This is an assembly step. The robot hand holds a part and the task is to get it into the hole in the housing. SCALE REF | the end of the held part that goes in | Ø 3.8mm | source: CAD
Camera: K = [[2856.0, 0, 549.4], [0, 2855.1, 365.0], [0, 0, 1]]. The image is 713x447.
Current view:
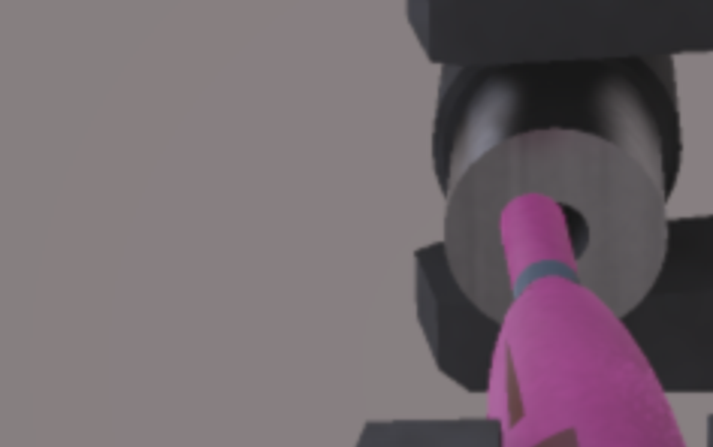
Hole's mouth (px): [555, 234]
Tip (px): [531, 221]
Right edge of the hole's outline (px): [589, 235]
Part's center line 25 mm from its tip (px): [576, 419]
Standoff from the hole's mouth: 9.9 mm
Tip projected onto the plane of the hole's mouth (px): [533, 164]
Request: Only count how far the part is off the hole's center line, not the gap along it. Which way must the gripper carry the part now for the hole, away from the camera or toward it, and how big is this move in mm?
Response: Away from the camera, 4.7 mm.
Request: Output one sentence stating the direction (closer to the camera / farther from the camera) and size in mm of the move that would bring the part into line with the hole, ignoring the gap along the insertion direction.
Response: Move it 4.7 mm farther from the camera.
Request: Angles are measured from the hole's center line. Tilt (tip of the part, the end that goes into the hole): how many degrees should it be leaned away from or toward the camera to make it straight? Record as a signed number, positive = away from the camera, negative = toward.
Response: 3.2°
